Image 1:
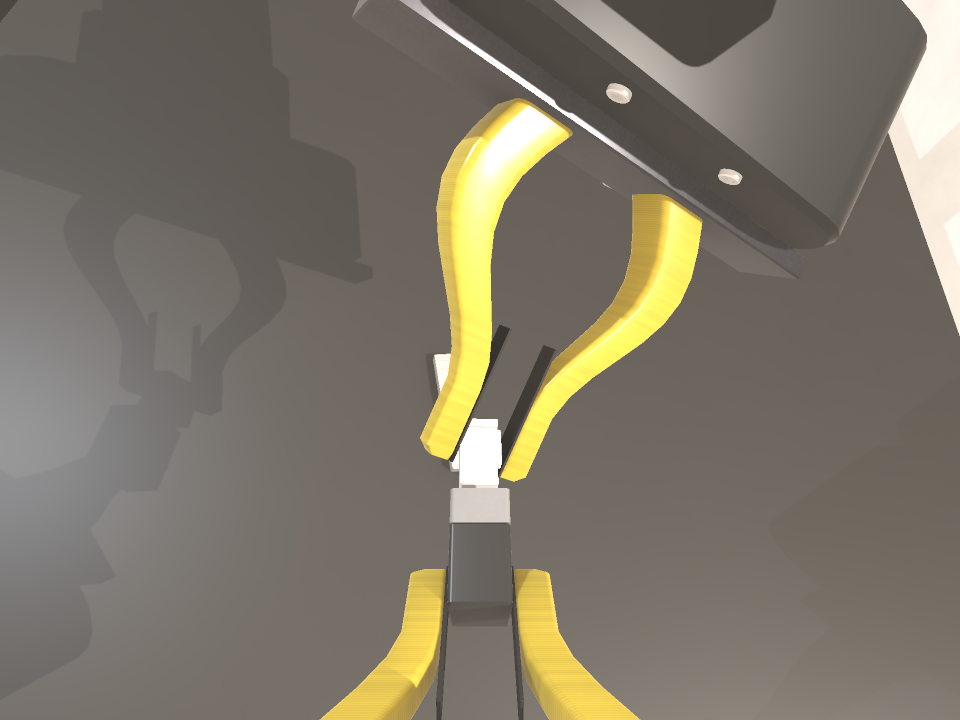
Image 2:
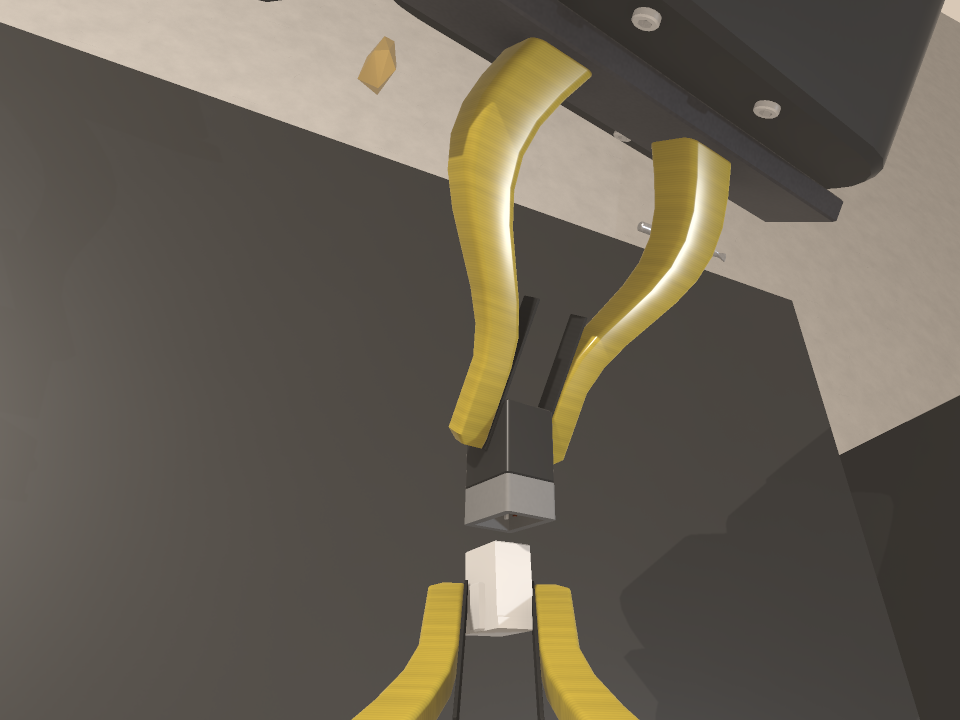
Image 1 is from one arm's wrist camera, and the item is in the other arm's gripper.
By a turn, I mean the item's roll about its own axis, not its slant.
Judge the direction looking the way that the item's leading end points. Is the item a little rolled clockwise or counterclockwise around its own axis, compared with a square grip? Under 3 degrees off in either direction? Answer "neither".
Clockwise

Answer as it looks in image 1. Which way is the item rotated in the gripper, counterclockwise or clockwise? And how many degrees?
32 degrees counterclockwise

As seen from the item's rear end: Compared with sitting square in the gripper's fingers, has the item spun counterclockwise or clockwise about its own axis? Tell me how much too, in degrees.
32 degrees clockwise

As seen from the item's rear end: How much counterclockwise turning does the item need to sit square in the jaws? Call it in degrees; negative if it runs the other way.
32

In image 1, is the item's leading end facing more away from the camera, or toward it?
Toward
